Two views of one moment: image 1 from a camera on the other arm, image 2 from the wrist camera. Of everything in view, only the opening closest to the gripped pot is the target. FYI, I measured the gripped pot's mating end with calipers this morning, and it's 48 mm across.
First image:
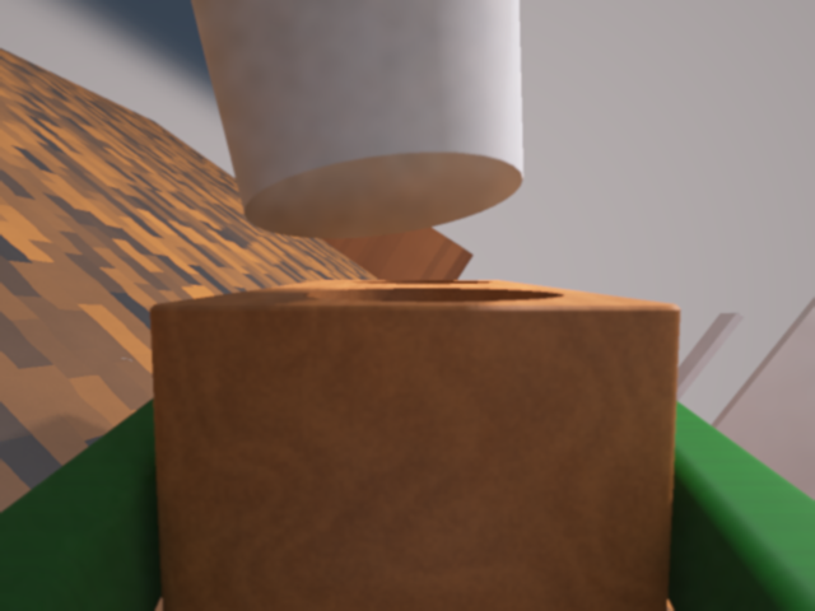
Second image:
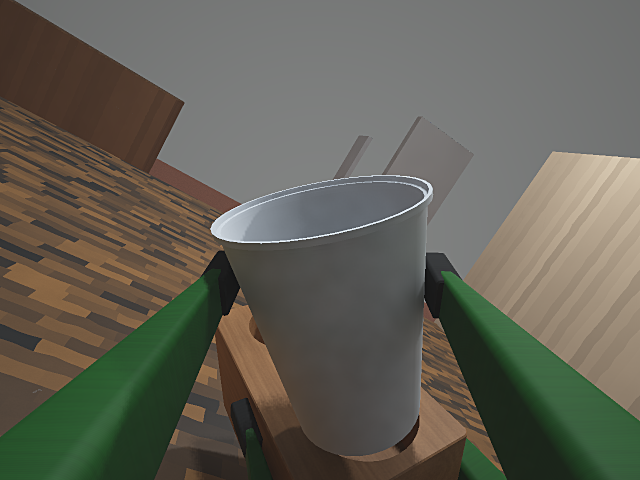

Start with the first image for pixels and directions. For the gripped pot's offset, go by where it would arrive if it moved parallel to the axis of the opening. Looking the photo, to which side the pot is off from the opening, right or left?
Left
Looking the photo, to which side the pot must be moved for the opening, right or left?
Right
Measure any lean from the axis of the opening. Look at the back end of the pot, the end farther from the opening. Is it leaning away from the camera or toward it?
Away
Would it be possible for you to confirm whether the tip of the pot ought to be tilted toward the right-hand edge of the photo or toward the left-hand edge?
It ought to be tilted toward the left-hand edge.
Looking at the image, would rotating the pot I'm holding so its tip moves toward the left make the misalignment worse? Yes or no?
No
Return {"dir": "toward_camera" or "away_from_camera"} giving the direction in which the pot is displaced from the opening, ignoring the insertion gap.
{"dir": "toward_camera"}
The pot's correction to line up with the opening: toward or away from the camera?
Away
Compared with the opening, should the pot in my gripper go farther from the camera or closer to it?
It should go farther from the camera.
